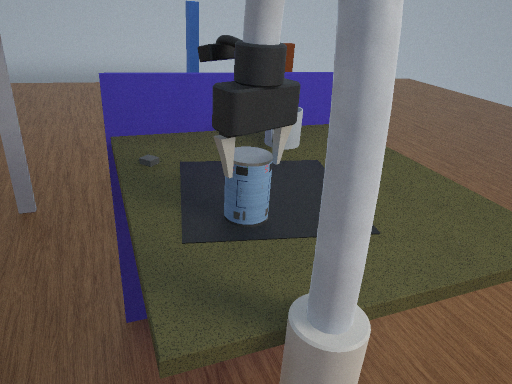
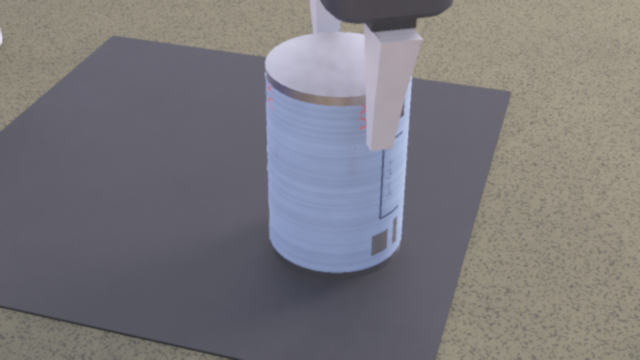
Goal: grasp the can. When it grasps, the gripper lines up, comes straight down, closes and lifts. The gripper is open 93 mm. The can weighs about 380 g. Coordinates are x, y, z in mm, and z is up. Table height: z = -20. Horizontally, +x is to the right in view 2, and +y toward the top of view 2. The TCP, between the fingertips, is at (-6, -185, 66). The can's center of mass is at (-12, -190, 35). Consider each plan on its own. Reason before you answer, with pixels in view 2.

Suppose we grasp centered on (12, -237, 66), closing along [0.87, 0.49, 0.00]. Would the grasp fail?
Open fingertips: (304, 177) and (469, 128)
Their height above the table: 86 mm
Way in: clear.
Between the pads: nothing. They close 11 mm to the side of it.
Answer: Yes

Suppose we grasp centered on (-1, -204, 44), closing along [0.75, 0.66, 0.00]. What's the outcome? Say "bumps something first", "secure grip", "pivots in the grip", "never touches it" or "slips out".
Open fingertips: (291, 188) and (422, 126)
Their height above the table: 64 mm
Way in: clear.
The fingers overlap it by 46 mm from their tips.
Width at the pads: 70 mm
Once gripped, the pads press on it about 15° from head-on.
Weight: about 380 g
Center of mass: (336, 155), 18 mm horizontally from the middle of where it's gripped
The pads can hold that.
Answer: secure grip

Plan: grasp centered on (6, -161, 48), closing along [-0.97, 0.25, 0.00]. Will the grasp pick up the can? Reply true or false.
Open fingertips: (288, 98) and (453, 120)
Their height above the table: 68 mm
Way in: clear.
The fingers overlap it by 42 mm from their tips.
They meet a corner or a slope.
That's too steep for friction to hold.
Answer: false

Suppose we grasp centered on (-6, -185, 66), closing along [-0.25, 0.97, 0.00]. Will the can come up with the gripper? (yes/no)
Open fingertips: (327, 61) and (377, 144)
Their height above the table: 86 mm
Way in: clear.
The fingers overlap it by 24 mm from their tips.
Width at the pads: 73 mm
Once gripped, the pads press on it head-on.
Weight: about 380 g
Center of mass: (336, 155), 8 mm horizontally from the middle of where it's gripped
The pads can hold that.
Answer: yes

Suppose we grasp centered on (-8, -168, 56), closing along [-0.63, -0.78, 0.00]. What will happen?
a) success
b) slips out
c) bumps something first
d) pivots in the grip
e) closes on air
Open fingertips: (288, 134) and (393, 71)
Their height above the table: 76 mm
Way in: a finger hits the can at (288, 80).
Answer: c
